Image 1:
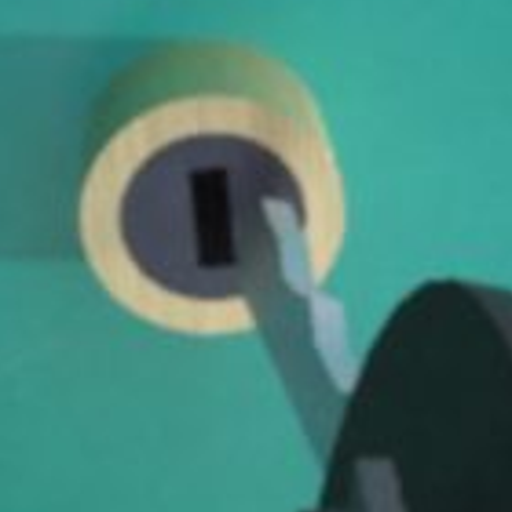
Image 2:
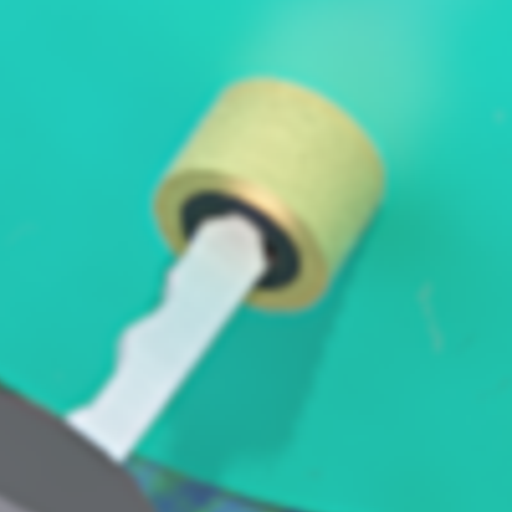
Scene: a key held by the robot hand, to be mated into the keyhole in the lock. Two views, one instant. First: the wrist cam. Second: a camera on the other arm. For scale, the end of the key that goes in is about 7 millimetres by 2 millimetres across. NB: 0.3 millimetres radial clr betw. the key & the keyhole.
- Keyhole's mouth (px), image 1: (212, 218)
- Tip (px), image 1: (255, 225)
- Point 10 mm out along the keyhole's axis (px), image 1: (221, 280)
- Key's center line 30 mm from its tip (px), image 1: (362, 433)
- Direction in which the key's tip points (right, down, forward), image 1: [-0.13, -0.60, 0.79]
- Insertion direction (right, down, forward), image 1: [-0.01, -0.62, 0.78]
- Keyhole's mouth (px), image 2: (240, 240)
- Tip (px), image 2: (243, 229)
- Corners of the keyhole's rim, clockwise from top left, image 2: (204, 215), (277, 247), (276, 265), (203, 233)
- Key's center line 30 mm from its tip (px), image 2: (83, 441)
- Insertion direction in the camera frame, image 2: [0.46, -0.73, 0.50]
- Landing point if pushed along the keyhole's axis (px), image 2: (247, 224)
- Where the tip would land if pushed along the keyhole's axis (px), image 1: (254, 221)

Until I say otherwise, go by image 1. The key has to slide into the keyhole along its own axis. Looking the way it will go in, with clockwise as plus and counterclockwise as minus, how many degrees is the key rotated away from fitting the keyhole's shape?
+20°

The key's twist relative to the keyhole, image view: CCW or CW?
CW

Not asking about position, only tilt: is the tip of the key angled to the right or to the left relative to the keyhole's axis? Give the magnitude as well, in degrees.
Left, 7°

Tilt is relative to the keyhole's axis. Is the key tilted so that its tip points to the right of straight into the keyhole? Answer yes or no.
no

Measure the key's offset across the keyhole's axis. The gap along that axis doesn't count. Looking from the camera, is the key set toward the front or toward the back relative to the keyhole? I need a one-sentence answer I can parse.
It is set toward the back.
